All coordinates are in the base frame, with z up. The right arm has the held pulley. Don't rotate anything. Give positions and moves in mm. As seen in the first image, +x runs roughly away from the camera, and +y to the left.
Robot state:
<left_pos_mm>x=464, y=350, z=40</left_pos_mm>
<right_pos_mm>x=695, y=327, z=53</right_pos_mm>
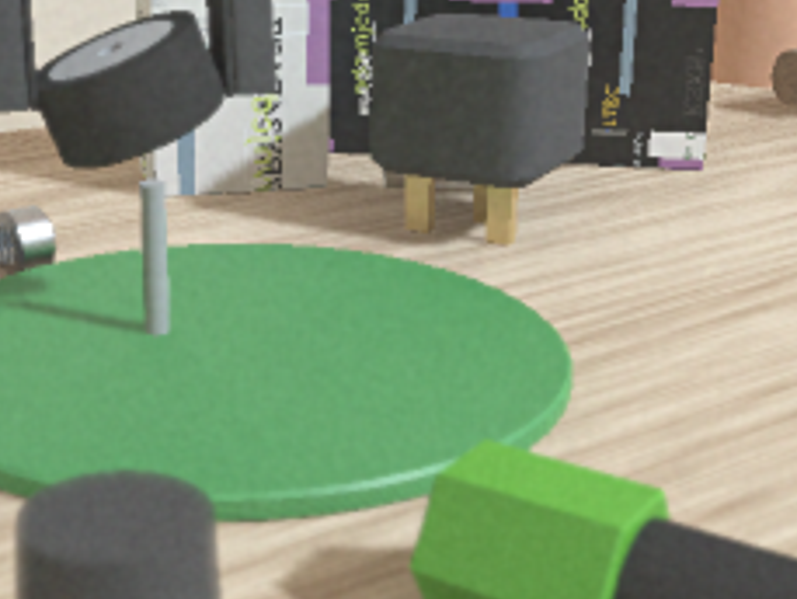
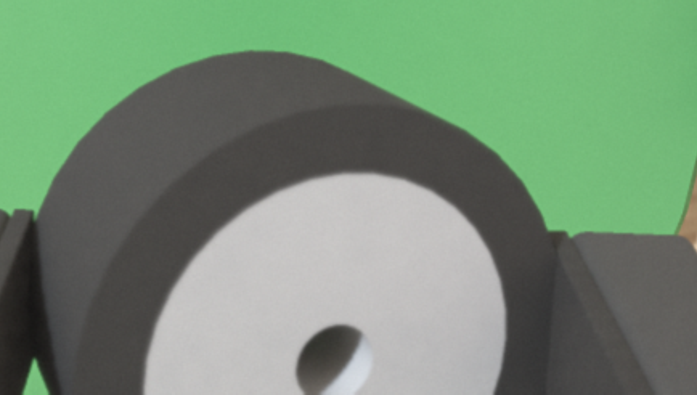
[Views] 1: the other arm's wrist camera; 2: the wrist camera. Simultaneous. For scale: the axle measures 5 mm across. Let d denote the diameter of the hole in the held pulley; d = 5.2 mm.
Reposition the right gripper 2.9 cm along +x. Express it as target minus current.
x=29, y=0, z=0
